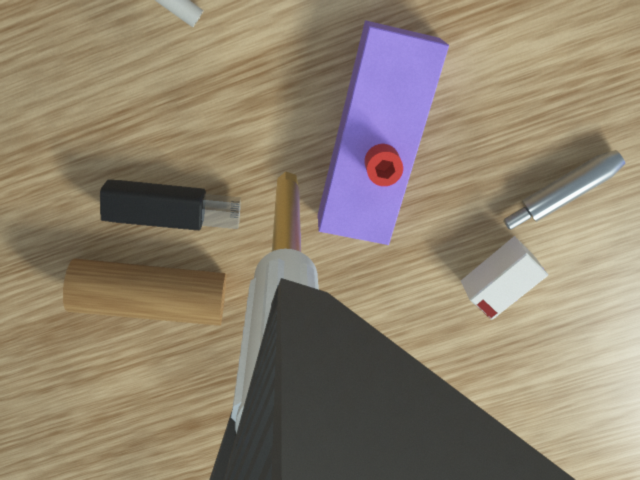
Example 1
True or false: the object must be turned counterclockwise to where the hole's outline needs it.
True
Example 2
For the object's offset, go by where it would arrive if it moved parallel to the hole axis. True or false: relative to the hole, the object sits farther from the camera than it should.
False
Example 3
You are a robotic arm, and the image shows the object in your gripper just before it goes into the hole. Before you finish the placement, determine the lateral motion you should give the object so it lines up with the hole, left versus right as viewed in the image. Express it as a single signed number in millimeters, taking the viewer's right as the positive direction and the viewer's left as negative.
+35.0 mm
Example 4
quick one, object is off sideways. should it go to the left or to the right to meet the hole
to the right
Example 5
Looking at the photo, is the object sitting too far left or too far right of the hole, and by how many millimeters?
Too far left, 35.0 mm
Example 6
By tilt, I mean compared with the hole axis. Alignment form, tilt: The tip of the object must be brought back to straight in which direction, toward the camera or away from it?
The tip must be brought back 3.1° toward the camera.
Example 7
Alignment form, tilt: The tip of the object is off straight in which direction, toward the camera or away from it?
The tip is off straight by 3.1° away from the camera.
